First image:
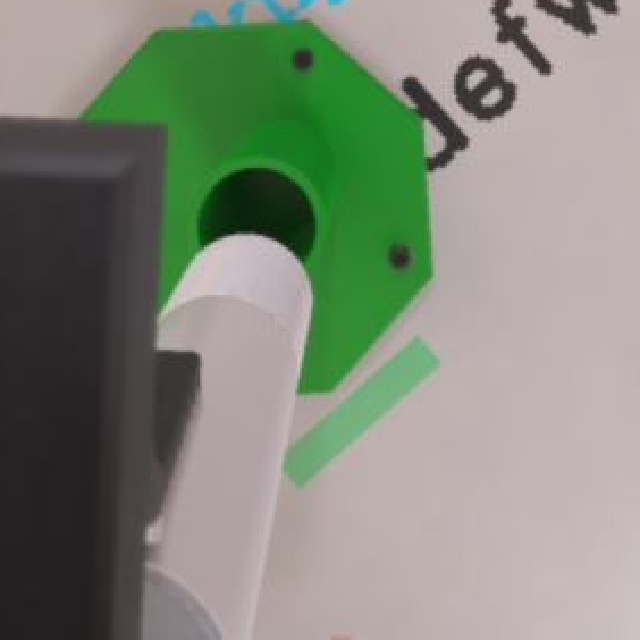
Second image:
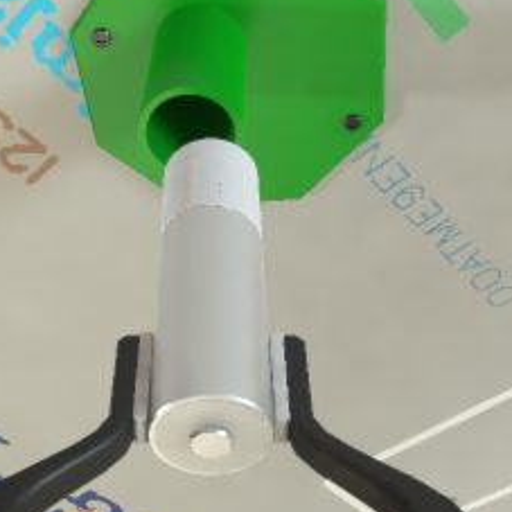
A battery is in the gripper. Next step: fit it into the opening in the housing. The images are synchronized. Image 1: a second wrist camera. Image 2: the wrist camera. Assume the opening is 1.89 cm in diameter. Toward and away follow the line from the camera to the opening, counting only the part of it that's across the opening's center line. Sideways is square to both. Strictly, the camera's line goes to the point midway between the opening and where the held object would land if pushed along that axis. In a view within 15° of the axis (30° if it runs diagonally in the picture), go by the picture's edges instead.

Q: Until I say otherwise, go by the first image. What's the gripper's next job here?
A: Tilt the battery's rear end 2° to the near side, pivoting on its tip. Shift the battery 3.1 mm left and 4.1 mm to the near side. Then push it straight in.
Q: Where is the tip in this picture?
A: (246, 299)
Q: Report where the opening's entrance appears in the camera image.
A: (256, 227)
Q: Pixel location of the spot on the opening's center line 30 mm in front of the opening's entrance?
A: (222, 293)
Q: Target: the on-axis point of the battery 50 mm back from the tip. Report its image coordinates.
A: (155, 541)
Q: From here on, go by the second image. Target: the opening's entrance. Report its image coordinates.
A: (190, 135)
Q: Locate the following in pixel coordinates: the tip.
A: (210, 178)
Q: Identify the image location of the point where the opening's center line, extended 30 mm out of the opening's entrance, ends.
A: (181, 223)
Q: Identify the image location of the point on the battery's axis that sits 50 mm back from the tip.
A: (211, 363)
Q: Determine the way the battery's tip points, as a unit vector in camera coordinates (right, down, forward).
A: [0.00, -0.72, 0.69]
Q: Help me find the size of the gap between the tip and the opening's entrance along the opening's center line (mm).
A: 17.4 mm
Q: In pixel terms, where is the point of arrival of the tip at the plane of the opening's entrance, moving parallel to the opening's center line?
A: (214, 130)
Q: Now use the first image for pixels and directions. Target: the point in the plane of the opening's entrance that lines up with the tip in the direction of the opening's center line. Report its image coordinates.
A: (263, 259)
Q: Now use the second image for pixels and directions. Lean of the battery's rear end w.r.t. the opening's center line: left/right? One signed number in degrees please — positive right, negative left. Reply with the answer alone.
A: 3
